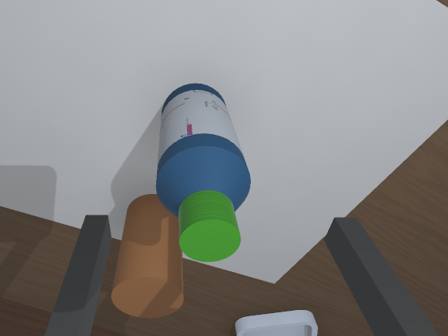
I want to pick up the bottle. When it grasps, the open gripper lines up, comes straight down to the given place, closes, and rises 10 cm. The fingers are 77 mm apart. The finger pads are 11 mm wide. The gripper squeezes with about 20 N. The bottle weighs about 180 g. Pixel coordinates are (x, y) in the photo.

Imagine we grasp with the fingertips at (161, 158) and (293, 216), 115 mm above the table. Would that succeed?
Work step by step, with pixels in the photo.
Way in: clear.
The fingers overlap it by 22 mm from their tips.
They meet a corner or a slope.
That's too steep for friction to hold.
Answer: No
